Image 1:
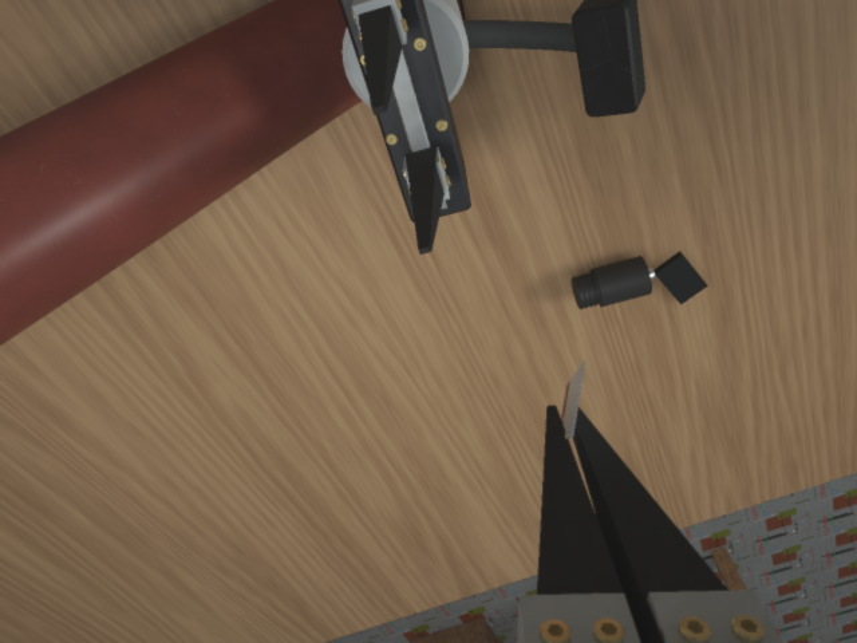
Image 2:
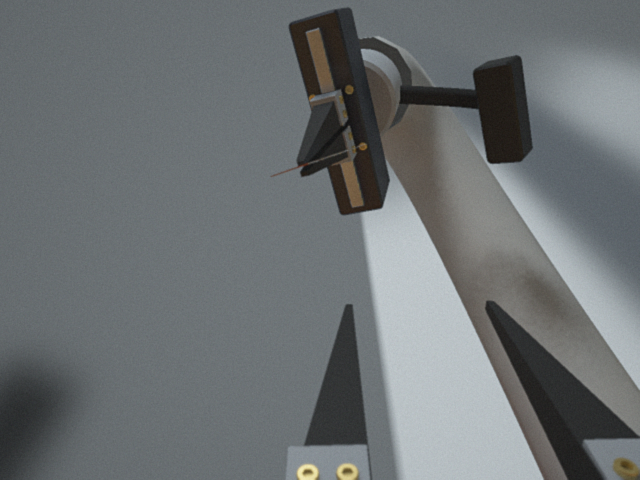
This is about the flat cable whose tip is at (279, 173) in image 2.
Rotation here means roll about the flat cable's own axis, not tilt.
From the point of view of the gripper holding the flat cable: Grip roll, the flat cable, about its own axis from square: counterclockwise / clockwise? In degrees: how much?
Clockwise, 12.8°
